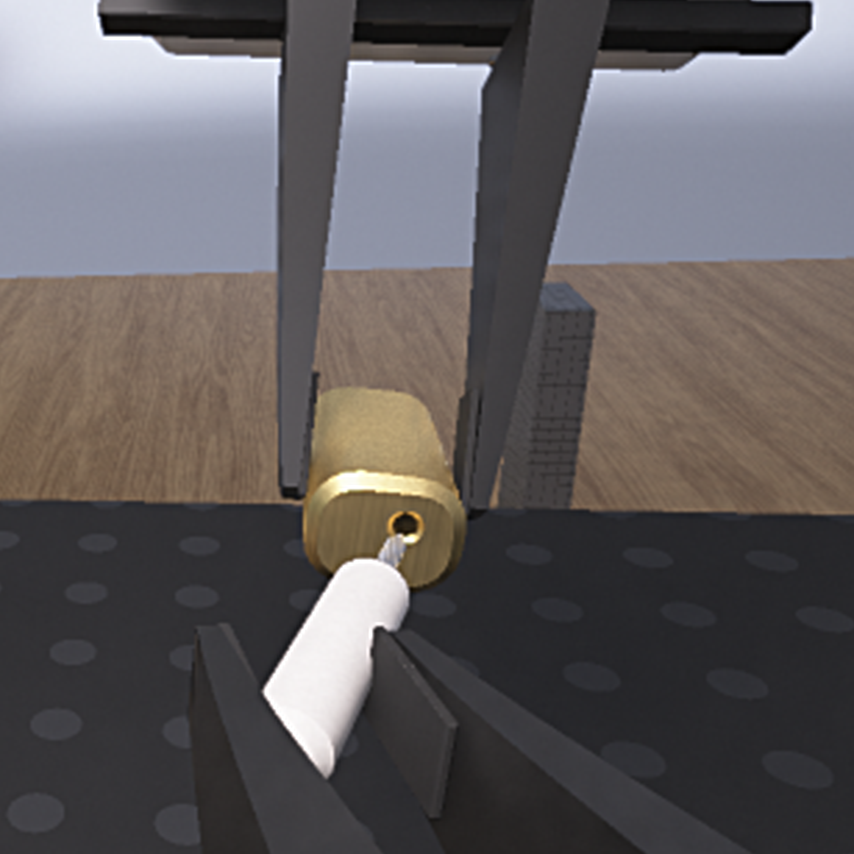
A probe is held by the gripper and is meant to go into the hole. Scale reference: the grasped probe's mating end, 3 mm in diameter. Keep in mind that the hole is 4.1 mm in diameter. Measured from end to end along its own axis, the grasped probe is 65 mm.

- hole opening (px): (405, 527)
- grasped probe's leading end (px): (402, 534)
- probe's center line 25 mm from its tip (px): (365, 603)
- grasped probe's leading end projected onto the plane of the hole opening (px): (397, 515)
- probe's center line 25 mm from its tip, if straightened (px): (418, 610)
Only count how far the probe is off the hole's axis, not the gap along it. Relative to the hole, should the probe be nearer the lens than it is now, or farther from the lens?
Farther
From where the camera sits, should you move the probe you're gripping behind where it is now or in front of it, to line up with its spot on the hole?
Behind
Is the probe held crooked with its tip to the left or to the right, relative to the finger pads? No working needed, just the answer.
right
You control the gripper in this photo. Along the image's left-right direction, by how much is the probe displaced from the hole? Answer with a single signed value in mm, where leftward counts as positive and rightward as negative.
+0.8 mm
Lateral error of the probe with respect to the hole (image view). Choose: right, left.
Left
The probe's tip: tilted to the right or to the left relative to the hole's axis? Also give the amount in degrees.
15° right
